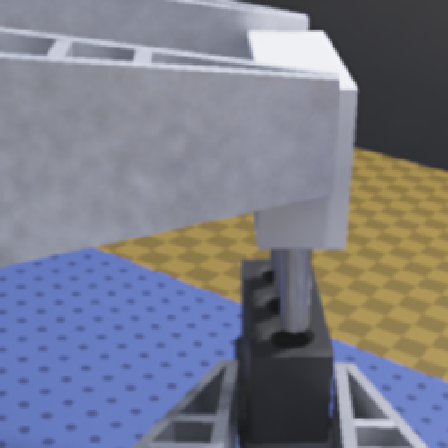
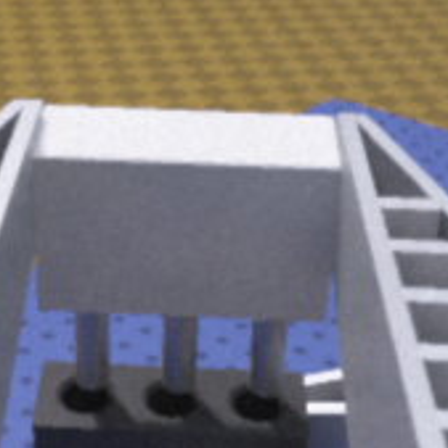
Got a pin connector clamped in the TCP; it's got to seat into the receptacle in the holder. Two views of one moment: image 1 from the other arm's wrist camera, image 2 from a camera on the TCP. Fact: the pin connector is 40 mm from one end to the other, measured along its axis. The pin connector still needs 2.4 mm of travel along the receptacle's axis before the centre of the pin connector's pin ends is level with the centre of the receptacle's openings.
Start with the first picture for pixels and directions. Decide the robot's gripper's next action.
It's lined up and straight, so slide it straight in.
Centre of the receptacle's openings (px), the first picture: [283, 302]
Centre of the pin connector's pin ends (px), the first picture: [287, 292]
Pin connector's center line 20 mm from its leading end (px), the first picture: [291, 182]
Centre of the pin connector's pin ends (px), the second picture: [178, 382]
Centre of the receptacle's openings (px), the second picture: [171, 397]
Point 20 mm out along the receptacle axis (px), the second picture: [176, 282]
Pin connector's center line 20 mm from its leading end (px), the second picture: [183, 264]
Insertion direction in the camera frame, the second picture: [-0.03, 0.86, 0.51]
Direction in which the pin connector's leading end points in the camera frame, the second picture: [-0.02, 0.86, 0.51]
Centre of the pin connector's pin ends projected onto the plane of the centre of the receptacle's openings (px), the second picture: [177, 395]
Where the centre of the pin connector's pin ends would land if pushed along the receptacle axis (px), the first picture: [287, 304]
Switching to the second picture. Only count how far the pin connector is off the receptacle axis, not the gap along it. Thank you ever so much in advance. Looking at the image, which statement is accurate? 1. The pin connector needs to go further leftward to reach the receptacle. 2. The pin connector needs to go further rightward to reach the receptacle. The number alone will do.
1
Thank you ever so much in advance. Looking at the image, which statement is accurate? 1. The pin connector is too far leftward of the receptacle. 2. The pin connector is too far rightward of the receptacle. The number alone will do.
2
